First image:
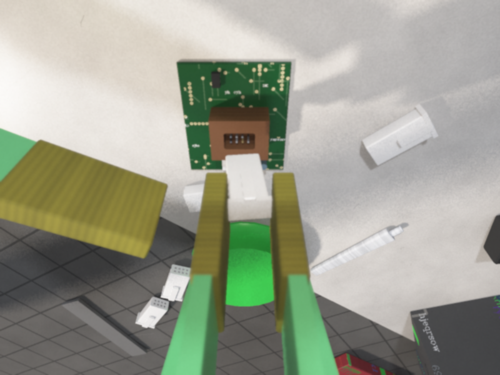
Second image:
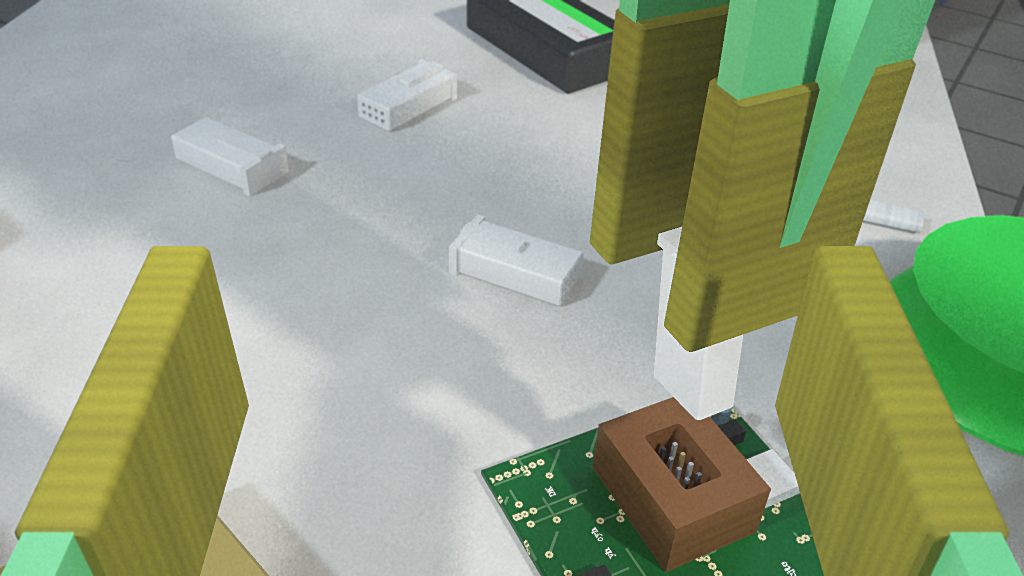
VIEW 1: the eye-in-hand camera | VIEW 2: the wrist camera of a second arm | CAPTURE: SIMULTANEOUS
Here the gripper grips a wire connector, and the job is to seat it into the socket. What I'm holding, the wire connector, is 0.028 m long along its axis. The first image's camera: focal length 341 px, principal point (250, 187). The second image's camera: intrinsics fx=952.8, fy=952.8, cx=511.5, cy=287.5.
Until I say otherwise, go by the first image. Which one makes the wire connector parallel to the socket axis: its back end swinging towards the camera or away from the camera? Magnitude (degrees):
1.4 degrees away

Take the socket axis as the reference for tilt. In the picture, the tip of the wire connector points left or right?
left

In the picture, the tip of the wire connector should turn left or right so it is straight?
right

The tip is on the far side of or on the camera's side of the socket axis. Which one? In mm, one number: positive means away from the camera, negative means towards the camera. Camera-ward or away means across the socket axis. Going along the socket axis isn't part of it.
0.3

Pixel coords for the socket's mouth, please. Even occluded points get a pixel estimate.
(239, 141)

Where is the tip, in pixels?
(242, 162)

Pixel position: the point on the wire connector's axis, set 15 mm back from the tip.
(246, 185)

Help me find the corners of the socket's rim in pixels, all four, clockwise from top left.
(223, 133), (255, 133), (255, 149), (224, 149)

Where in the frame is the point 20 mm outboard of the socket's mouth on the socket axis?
(238, 169)

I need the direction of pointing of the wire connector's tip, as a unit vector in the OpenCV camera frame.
[-0.11, -0.62, 0.78]

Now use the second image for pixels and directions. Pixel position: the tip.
(692, 391)

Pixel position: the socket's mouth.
(682, 455)

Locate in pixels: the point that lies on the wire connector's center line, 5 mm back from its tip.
(695, 368)

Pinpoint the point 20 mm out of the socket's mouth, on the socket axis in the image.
(701, 375)

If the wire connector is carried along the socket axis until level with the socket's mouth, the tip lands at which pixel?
(679, 448)

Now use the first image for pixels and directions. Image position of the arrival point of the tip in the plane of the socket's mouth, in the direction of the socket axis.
(243, 142)
